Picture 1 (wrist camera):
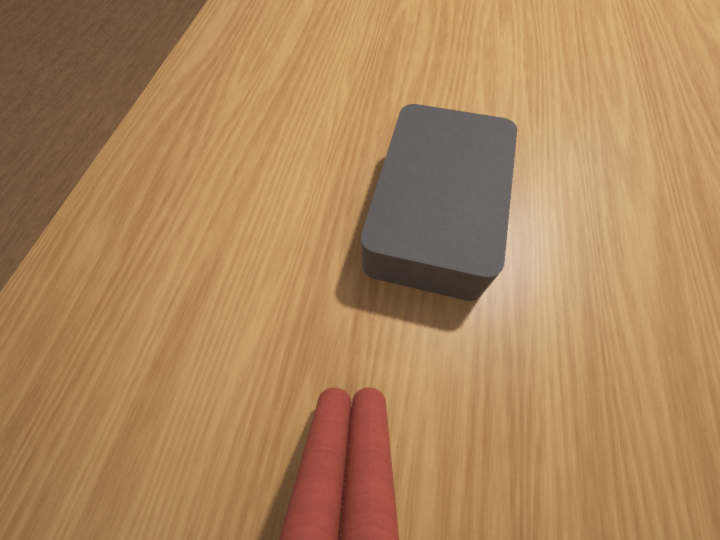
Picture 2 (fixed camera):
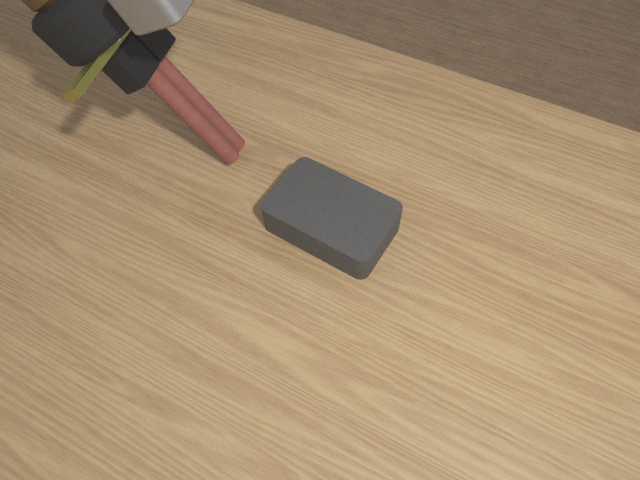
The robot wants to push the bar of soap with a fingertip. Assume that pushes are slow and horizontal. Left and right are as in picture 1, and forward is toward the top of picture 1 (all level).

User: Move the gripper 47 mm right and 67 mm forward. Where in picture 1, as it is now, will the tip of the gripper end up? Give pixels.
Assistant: (466, 228)

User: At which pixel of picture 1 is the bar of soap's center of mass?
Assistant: (439, 196)

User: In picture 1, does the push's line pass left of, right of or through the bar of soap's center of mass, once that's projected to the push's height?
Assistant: Right of it

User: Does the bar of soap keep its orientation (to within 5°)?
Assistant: No
